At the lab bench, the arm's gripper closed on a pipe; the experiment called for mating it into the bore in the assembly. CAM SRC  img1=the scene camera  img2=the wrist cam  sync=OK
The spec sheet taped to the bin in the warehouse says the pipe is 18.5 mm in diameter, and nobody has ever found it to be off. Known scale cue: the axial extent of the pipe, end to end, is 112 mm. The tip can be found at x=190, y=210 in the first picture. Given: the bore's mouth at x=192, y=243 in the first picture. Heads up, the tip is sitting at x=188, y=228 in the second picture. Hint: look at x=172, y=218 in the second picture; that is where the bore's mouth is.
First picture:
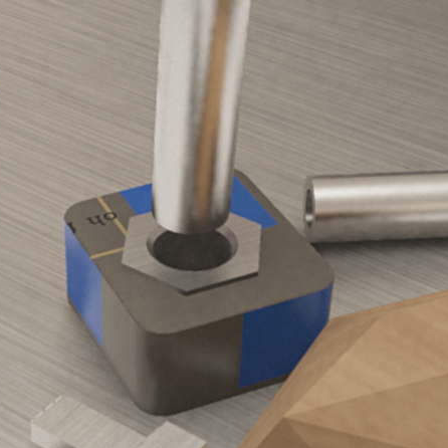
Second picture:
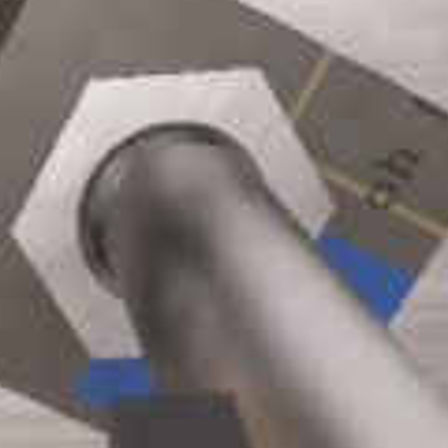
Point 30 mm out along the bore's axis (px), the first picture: x=196, y=137
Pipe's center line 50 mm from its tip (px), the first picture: x=204, y=18
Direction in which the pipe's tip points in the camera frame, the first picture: [0.02, 0.73, 0.68]
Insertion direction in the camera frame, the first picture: [0.05, 0.75, 0.66]
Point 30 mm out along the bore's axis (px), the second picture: x=222, y=288
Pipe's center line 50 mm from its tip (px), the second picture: x=270, y=371
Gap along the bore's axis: 10.5 mm
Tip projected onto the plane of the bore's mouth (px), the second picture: x=172, y=207
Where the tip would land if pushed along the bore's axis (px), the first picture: x=189, y=246

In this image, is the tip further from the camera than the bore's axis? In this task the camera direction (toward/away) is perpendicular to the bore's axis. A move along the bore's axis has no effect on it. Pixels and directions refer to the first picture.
No

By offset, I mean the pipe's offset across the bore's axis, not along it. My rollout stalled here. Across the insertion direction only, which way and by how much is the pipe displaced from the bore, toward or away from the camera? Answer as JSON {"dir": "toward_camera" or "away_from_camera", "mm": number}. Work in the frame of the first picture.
{"dir": "toward_camera", "mm": 1.1}

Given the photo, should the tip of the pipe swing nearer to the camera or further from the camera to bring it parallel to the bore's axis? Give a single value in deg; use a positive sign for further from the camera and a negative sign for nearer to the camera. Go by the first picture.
-1

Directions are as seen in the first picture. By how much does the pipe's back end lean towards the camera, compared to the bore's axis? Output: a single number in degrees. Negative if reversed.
1

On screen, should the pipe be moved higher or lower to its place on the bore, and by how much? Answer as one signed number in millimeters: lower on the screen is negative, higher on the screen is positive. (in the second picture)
-1.3 mm

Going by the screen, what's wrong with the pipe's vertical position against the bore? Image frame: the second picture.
It's high

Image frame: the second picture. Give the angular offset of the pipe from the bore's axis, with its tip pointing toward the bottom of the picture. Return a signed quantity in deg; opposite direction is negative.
0
